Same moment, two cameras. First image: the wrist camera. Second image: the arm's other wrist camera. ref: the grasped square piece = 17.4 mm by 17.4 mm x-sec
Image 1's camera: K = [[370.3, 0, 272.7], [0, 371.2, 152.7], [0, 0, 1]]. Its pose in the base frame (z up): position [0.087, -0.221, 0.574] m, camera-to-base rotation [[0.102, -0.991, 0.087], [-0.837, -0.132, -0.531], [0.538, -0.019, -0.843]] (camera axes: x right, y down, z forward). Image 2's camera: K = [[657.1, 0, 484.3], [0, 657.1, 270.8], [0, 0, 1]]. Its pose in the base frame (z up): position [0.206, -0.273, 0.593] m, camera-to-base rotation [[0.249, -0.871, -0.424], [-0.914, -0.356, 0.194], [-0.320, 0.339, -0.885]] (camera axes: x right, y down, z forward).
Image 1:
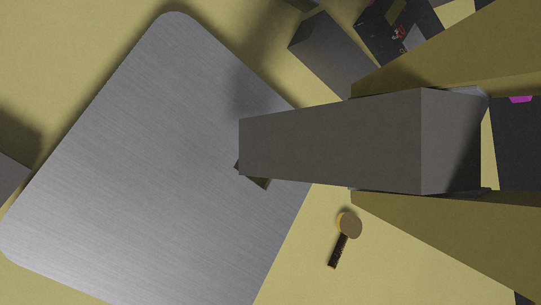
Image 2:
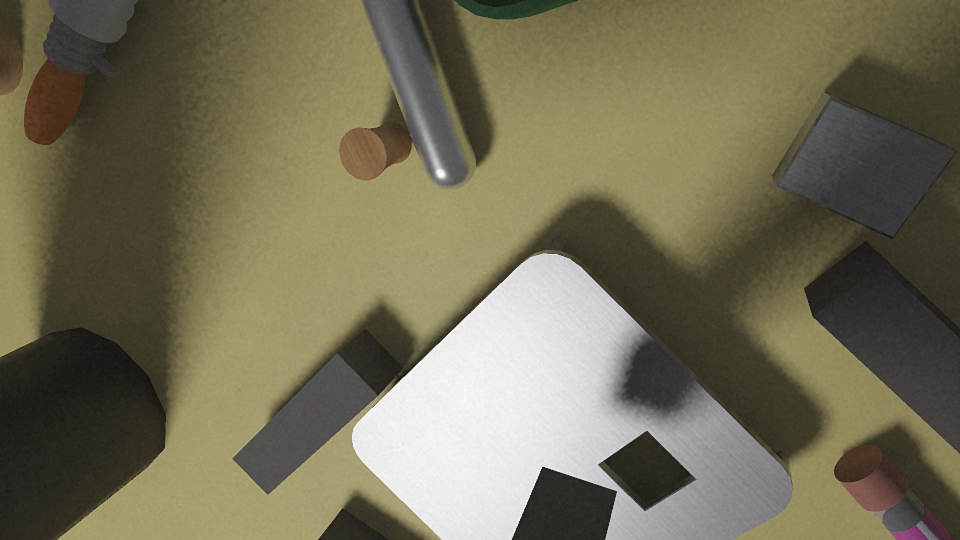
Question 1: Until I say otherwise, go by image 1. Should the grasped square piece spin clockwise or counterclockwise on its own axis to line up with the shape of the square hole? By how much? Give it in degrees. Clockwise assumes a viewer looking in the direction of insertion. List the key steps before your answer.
Across its tip, its midline runs from [262, 120] to [262, 174]
Matched to the square hole, that would run from [275, 125] to [249, 169]
So it's rolled about 34° counterclockwise
Answer: 34° clockwise
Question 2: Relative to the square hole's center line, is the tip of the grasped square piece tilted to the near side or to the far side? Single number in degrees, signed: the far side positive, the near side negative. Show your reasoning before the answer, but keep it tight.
If it were straight, the grasped square piece would be seen about 31° from end-on
It's seen about 30° from end-on
Its back end leans 31 - 30 = 1° to the near side, so its tip points to the far side
Answer: 1
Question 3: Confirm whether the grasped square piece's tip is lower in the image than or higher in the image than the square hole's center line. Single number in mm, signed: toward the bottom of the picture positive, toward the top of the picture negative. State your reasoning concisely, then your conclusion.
Tip at [262, 147], square hole at [260, 160]
Gap along the axis ≈ 27.2 mm
Pushed straight in, it lands at [226, 149]
Its miss has a component of 12.2 px toward the top of the picture
Scale that way ≈ 2.52 px/mm
Offset = 12.2 / 2.52 = 4.8 mm
Answer: -4.8
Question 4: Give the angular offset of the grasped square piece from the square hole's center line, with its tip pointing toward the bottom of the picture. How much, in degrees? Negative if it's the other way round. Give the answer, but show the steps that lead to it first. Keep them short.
Tip at [262, 147]
50 mm back along its center line: [382, 144]
If it were straight, that would be at [384, 139]
The difference has a component of 4.3 px toward the bottom of the picture
At about 4.76 px/mm, that's 4.3 / 4.76 = 0.9 mm
Its back end leans asin(0.9 / 50) = 1° that way, so its tip points toward the top of the picture
Answer: -1
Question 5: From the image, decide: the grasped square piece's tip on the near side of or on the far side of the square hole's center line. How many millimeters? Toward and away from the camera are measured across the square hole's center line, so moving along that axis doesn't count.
15.1 mm to the near side
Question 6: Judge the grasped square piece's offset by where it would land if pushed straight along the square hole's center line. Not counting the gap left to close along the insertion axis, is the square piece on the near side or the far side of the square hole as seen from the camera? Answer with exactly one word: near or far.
near
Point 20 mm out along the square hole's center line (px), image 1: [288, 160]
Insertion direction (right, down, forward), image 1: [-0.54, 0.02, 0.84]
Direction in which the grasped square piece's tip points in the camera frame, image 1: [-0.53, 0.00, 0.85]
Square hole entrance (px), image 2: [645, 472]
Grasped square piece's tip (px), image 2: [572, 507]
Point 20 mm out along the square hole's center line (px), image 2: [637, 523]
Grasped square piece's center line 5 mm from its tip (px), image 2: [567, 522]
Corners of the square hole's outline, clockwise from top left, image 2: [598, 465], [646, 431], [695, 479], [644, 510]
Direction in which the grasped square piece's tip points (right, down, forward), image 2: [0.33, -0.35, 0.87]
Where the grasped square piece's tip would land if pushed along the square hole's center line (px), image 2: [592, 440]
